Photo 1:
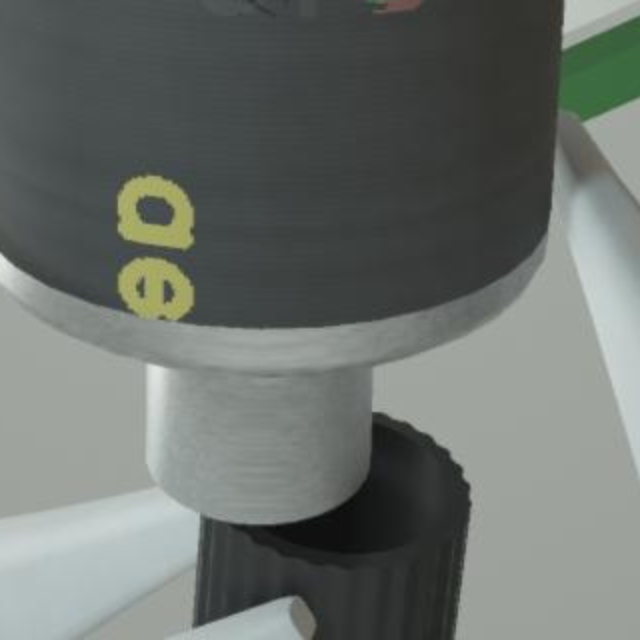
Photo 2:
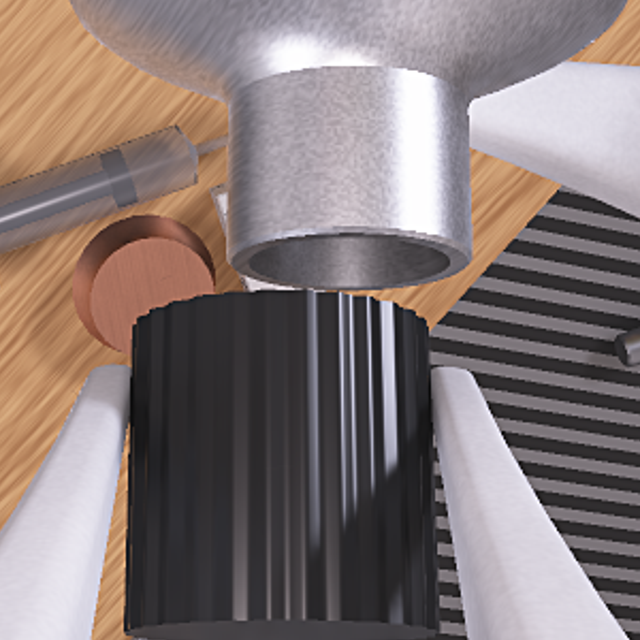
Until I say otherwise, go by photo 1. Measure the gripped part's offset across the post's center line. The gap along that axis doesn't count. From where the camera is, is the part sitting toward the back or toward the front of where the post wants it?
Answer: back
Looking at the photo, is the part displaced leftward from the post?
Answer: No
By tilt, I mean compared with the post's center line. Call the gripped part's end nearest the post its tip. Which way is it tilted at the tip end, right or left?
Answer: right
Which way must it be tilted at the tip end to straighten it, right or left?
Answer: left
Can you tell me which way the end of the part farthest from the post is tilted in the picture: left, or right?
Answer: Left
